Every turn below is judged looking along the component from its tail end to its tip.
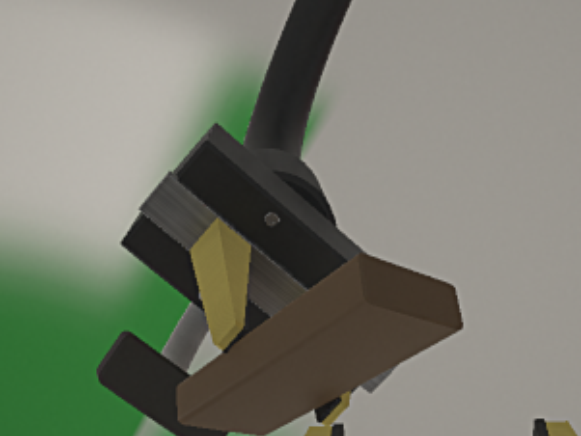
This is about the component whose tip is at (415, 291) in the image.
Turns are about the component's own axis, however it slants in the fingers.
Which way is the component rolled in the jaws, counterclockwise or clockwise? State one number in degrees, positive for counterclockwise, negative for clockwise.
-27.4
